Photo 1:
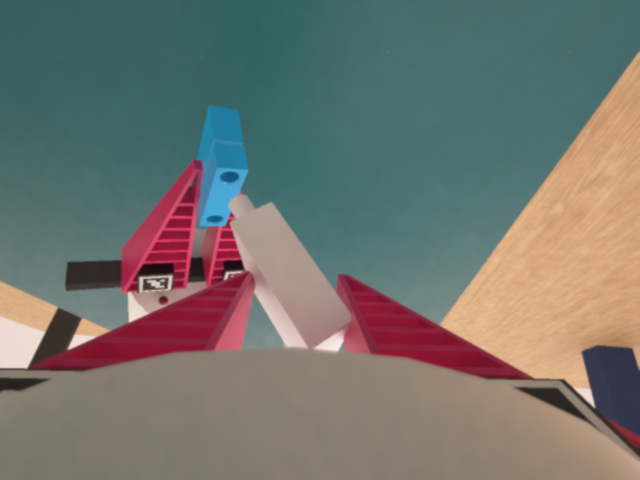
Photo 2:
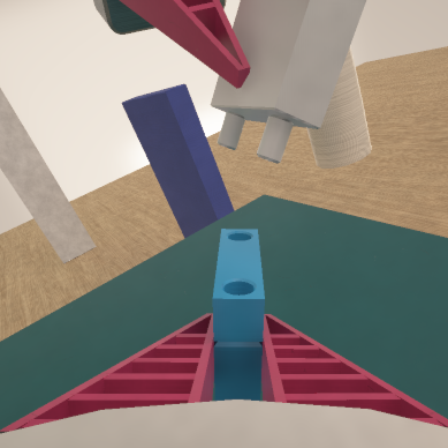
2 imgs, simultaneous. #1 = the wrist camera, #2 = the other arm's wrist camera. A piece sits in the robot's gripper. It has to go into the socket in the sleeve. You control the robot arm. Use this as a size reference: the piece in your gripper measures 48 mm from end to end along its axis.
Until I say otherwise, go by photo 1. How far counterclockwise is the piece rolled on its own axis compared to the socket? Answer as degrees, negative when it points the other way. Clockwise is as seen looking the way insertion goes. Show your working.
Across its leading end, its midline runs from (236, 231) to (252, 223)
Matched to the socket, that would run from (236, 229) to (252, 225)
So it's rolled about 20° counterclockwise
So: 20

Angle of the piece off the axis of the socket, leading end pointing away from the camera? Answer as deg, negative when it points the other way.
5

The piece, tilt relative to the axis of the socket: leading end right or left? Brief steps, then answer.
Leading end at (244, 227)
30 mm back along its center line: (291, 301)
If it were straight, that would be at (258, 315)
The difference has a component of 34.6 px right
At about 3.39 px/mm, that's 34.6 / 3.39 = 10.2 mm
Its back end leans asin(10.2 / 30) = 20° that way, so its leading end points left
So: Left

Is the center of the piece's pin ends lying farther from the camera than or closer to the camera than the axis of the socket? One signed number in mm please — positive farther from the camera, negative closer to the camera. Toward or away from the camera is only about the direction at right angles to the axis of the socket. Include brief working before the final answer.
Photo 1: leading end at (244, 227), socket at (221, 200)
Photo 2: leading end at (244, 153), socket at (239, 257)
Let g be the gap along the axis, d the offset away from photo 1's camera, and s the offset to the right in photo 1
s ≈ 6.5 mm
In photo 1 it looks 9.3 mm out along the axis: 0.85 g + 0.53 d - 0.01 s = 9.3
In photo 2 it looks 28.4 mm out along the axis: 0.91 g - 0.4 d + 0.12 s = 28.4
Solving: g = 22.4 mm, d = -18.2 mm
So: -18.2
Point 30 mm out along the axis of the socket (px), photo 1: (231, 270)
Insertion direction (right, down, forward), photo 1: [-0.23, -0.89, 0.39]
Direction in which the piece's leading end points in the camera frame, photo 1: [-0.55, -0.75, 0.37]
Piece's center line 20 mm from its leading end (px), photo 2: (268, 76)
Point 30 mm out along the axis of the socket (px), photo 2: (240, 133)
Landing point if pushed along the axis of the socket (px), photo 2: (243, 230)
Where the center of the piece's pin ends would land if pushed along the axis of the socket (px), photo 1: (235, 171)
